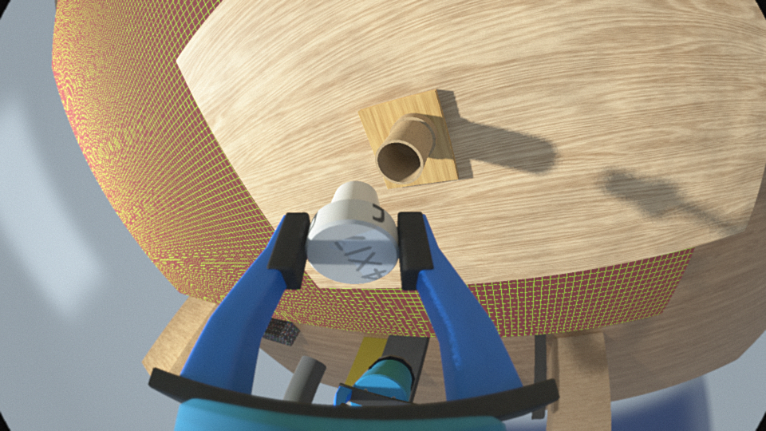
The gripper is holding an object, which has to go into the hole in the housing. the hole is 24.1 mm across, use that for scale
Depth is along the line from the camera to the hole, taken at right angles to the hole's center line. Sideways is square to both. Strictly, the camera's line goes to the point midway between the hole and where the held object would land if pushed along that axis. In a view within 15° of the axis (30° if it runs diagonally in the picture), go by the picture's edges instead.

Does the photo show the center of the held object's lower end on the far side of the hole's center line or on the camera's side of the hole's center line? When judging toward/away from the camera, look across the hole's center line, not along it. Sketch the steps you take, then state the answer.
Leading end at (356, 199), hole at (398, 163)
Gap along the axis ≈ 35.9 mm
Pushed straight in, it lands at (381, 163)
Its miss has a component of 9.3 px away from the camera
Scale that way ≈ 1.56 px/mm
Offset = 9.3 / 1.56 = 6.0 mm
Final answer: Far side
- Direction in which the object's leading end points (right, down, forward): [-0.03, -0.63, 0.77]
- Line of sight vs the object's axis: 36°
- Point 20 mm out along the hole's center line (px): (388, 181)
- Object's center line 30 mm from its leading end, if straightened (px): (326, 245)
